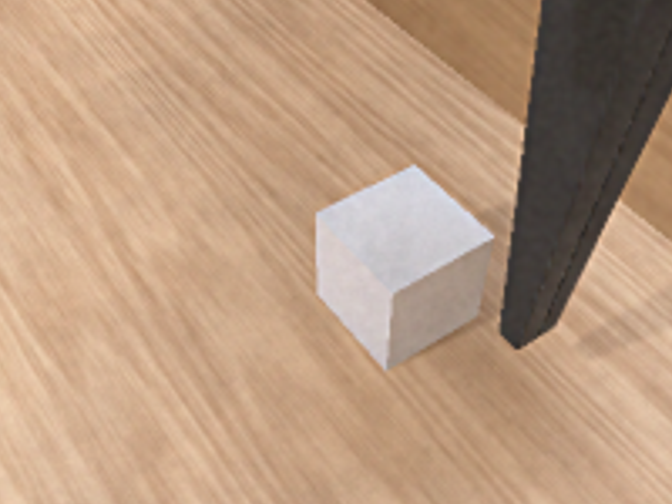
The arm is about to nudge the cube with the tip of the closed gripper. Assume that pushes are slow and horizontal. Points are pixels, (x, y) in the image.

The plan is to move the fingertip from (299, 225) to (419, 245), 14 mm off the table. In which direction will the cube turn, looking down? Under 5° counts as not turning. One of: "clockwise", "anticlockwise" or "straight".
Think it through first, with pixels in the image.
In the image, it goes mostly right.
The center of mass is at (400, 267). Projected to the push's height, it's at (399, 274).
The push's line passes above the center of mass.
Pushing right, above the center of mass, turns it clockwise.
Answer: clockwise
